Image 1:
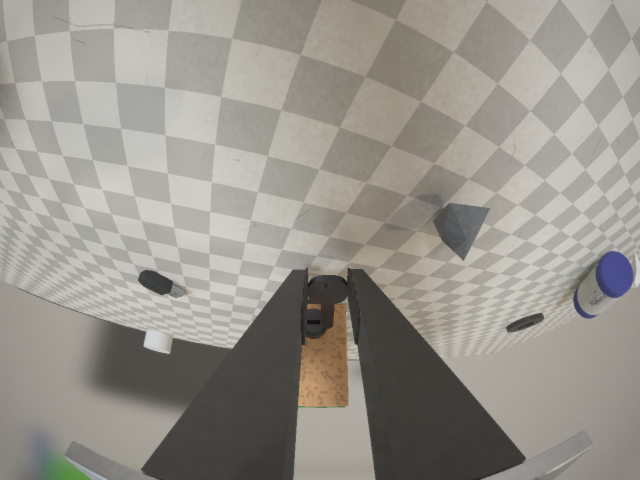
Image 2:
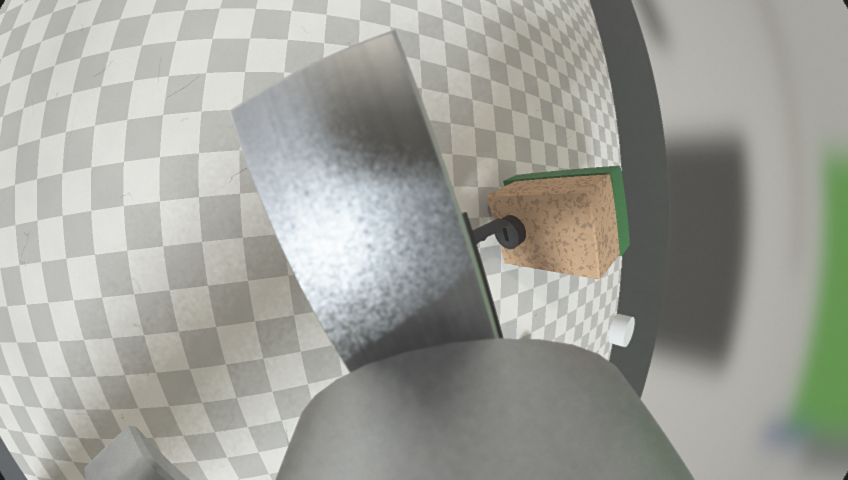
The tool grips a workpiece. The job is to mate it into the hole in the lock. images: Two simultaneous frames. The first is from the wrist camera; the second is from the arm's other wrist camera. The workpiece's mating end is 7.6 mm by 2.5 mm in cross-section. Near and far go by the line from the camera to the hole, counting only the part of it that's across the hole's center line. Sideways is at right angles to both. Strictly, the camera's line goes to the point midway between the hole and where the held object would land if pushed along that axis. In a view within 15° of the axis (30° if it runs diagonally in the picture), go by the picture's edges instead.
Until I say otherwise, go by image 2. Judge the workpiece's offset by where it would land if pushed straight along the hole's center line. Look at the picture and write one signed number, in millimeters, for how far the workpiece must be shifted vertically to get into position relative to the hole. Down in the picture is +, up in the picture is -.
+5.5 mm

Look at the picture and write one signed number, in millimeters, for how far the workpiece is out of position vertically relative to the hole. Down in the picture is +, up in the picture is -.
-5.5 mm

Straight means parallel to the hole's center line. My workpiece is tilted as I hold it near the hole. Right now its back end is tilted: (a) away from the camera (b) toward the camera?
a

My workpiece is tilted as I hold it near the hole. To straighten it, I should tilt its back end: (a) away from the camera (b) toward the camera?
b

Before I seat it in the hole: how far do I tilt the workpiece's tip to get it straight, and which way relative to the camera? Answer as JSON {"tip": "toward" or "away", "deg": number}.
{"tip": "away", "deg": 13.1}

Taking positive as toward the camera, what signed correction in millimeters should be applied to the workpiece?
-6.8 mm
